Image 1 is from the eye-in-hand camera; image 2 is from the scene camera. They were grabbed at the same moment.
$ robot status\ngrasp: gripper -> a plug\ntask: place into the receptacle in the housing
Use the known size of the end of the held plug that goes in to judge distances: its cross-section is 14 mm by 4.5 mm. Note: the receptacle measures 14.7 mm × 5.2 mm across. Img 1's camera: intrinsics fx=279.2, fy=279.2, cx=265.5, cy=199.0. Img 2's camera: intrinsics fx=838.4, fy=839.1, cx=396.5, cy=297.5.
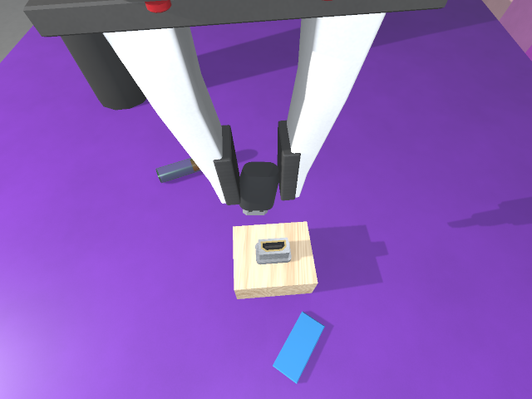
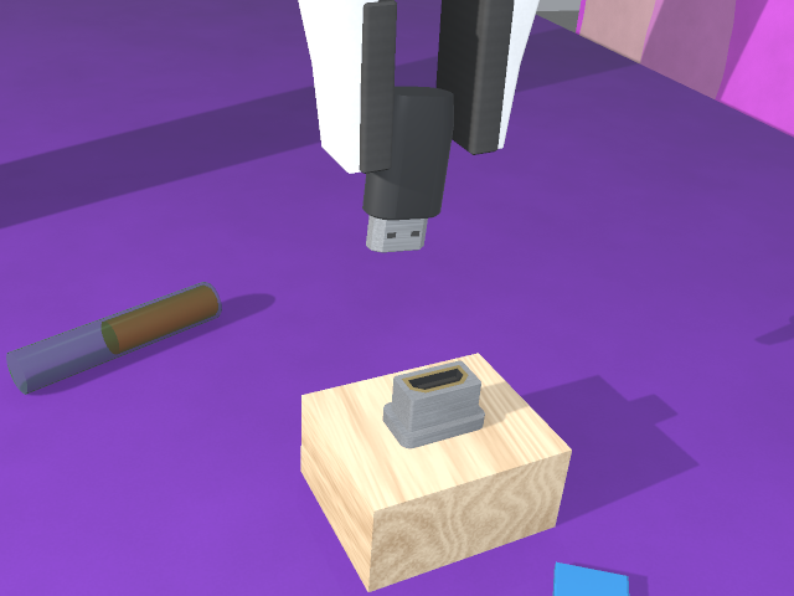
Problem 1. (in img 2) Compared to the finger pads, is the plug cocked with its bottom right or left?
Left

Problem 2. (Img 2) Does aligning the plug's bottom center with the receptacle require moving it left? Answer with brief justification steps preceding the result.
Bottom at (396, 248), receptacle at (437, 379)
Gap along the axis ≈ 36.9 mm
Pushed straight in, it lands at (387, 376)
Its miss has a component of 50.3 px left
Scale that way ≈ 3.9 px/mm
Offset = 50.3 / 3.9 = 12.9 mm
Answer: No

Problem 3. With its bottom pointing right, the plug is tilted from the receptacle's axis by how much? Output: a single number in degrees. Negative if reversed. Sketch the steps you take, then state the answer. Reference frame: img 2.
Bottom at (396, 248)
30 mm back along its center line: (413, 121)
If it were straight, that would be at (405, 124)
The difference has a component of 7.2 px right
At about 4.6 px/mm, that's 7.2 / 4.6 = 1.6 mm
Its top leans asin(1.6 / 30) = 3° that way, so its bottom points left
Answer: -3

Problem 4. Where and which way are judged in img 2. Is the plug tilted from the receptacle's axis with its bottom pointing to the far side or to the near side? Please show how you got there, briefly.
Bottom at (396, 248)
30 mm back along its center line: (413, 121)
If it were straight, that would be at (405, 124)
The difference has a component of 4.5 px to the far side
At about 1.53 px/mm, that's 4.5 / 1.53 = 2.9 mm
Its top leans asin(2.9 / 30) = 6° that way, so its bottom points to the near side
Answer: Near side
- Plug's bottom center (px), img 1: (255, 212)
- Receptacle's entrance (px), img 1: (273, 245)
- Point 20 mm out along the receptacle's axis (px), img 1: (274, 233)
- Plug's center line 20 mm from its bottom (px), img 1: (258, 190)
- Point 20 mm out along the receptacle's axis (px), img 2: (445, 313)
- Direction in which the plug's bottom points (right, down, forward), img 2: [-0.12, 0.90, 0.42]
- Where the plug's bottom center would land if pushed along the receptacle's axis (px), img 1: (256, 238)
